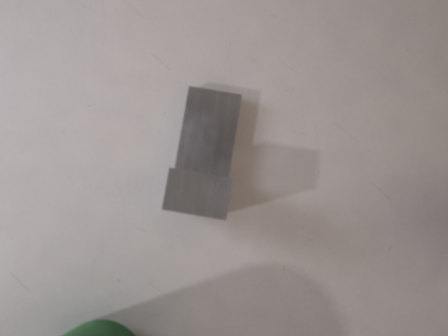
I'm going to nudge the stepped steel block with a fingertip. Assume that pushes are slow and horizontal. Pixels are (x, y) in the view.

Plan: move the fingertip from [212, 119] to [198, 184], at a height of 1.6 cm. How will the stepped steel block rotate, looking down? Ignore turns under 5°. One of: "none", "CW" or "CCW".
none
